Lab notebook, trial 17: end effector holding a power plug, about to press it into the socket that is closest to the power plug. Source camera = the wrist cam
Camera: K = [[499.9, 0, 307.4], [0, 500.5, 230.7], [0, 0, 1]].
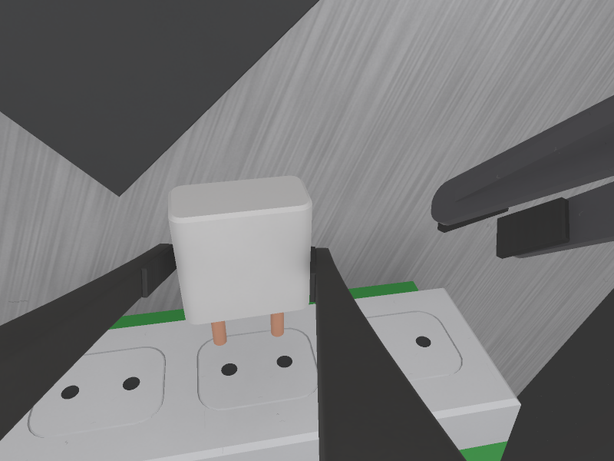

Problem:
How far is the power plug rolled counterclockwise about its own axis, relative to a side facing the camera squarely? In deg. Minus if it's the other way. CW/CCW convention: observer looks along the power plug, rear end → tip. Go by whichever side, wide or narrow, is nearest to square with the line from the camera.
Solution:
4
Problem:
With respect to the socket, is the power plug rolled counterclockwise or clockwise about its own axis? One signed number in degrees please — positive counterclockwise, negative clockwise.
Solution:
2
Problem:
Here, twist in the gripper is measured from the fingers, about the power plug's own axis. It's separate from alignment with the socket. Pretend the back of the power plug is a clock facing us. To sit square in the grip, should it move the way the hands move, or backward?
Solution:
It should move the way the hands move, 14°.
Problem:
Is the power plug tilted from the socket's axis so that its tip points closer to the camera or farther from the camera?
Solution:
Farther
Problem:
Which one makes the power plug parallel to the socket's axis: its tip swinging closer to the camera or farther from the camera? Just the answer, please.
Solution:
Closer
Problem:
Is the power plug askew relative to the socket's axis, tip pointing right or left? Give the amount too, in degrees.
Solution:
0°
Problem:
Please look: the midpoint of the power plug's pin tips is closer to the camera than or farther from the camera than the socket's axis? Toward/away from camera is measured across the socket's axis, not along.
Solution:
Farther
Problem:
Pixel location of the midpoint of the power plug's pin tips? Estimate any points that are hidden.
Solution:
(249, 337)
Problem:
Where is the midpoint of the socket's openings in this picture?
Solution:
(257, 365)
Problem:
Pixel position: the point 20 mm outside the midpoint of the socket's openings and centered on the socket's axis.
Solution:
(254, 322)
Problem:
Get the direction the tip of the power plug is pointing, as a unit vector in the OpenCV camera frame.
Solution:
[-0.02, 0.81, 0.58]
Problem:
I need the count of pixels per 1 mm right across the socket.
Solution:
2.9
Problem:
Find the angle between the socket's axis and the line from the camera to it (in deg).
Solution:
42°
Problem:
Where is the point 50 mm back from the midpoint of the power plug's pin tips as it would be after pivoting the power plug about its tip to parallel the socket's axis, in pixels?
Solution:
(239, 206)
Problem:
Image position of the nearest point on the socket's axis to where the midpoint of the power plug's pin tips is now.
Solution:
(255, 339)
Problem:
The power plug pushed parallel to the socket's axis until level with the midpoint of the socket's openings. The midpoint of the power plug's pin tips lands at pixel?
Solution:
(251, 362)
